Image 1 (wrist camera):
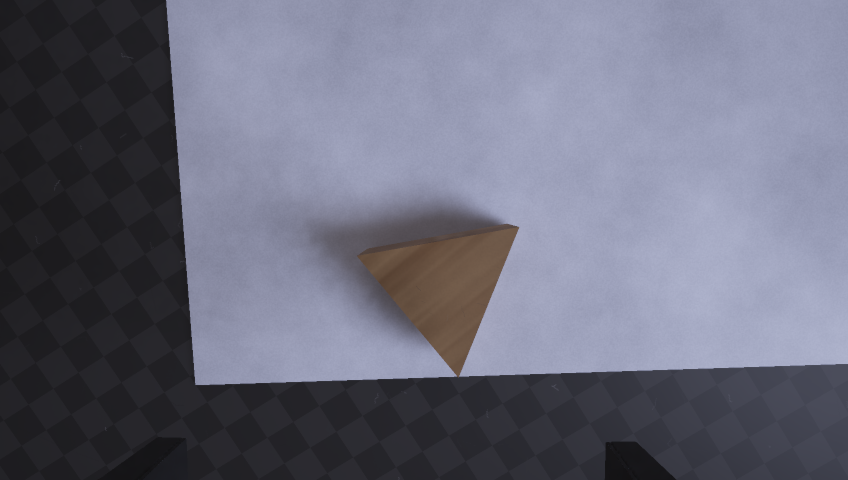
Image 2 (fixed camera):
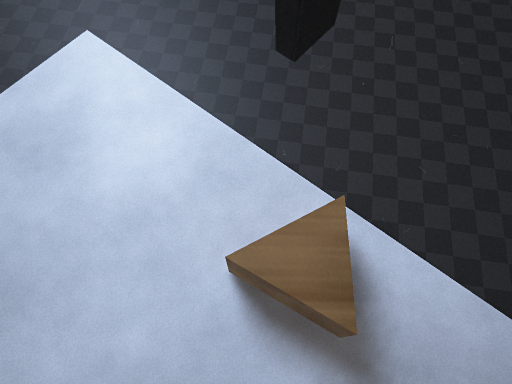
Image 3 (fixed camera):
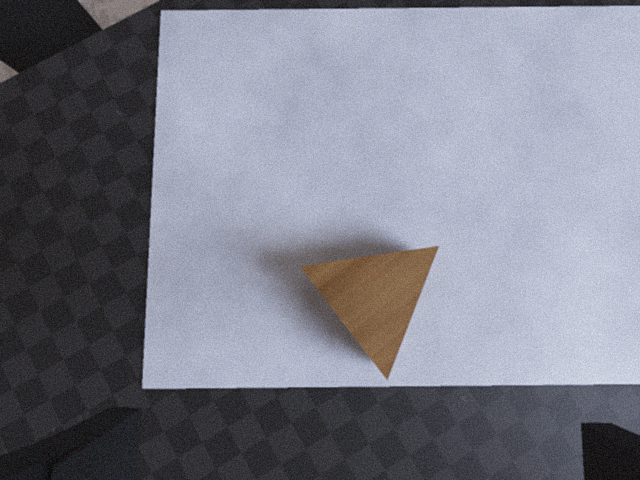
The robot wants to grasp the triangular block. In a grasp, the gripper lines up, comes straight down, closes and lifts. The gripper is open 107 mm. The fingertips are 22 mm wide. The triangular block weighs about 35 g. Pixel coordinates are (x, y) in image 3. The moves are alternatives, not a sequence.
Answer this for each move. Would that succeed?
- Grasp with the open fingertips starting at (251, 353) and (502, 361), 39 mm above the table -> No.
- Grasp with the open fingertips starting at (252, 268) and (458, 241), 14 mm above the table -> Yes.
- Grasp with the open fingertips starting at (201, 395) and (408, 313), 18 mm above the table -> No.
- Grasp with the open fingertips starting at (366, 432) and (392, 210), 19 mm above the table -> Yes.
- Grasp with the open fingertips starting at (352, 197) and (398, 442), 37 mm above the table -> No.
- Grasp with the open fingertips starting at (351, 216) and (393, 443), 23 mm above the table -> Yes.
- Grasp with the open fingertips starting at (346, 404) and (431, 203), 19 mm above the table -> Yes.
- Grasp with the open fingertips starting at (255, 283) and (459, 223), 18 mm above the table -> Yes.
